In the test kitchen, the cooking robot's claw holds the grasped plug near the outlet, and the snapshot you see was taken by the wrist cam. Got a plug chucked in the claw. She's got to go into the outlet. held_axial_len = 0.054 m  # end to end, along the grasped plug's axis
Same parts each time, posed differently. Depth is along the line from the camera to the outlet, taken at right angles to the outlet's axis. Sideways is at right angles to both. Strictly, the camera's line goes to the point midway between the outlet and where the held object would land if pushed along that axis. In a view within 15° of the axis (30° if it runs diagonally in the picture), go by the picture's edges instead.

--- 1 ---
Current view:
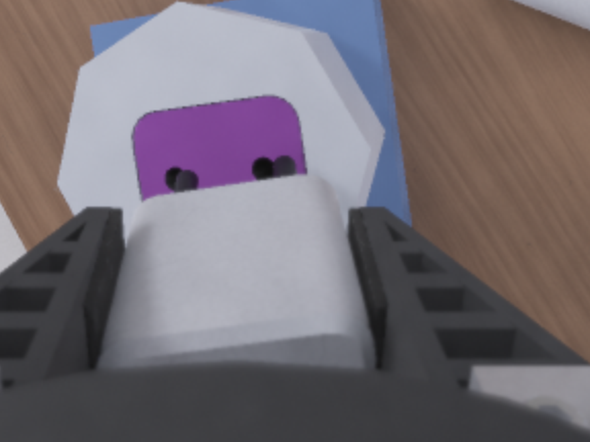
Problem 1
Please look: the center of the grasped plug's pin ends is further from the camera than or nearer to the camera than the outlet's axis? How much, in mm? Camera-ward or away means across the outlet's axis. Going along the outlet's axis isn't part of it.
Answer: 5 mm nearer
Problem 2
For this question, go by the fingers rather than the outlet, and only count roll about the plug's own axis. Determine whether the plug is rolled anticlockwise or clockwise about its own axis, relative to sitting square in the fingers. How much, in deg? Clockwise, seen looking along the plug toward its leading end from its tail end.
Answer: 9.6° anticlockwise
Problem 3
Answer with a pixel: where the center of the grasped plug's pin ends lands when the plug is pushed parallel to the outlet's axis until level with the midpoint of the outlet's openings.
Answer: (242, 167)

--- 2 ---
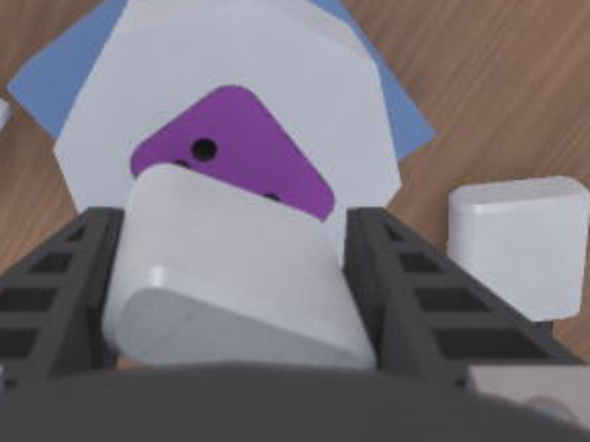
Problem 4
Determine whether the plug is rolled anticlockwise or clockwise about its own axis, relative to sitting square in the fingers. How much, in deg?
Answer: 22.8° clockwise
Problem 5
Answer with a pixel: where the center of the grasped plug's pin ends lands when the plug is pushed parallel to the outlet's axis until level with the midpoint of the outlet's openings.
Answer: (224, 184)

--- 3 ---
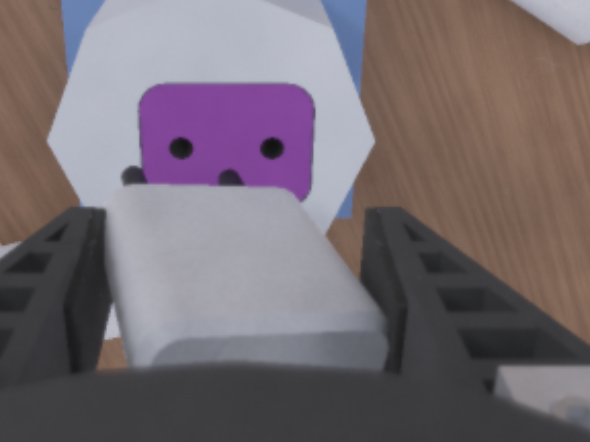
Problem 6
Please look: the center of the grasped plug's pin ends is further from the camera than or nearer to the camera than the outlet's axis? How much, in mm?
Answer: 1 mm further
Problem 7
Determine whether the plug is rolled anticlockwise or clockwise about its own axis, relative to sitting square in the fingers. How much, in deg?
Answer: 10.3° clockwise
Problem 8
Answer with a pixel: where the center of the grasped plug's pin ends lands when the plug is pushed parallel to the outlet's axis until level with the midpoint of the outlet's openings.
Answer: (185, 148)

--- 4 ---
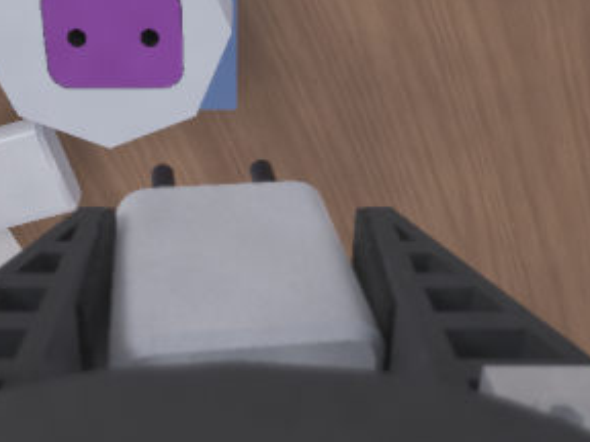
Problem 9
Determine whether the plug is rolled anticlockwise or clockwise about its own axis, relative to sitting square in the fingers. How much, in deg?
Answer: 0.7° clockwise
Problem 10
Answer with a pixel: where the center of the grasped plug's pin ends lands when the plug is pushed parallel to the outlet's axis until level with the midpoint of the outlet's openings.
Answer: (218, 64)
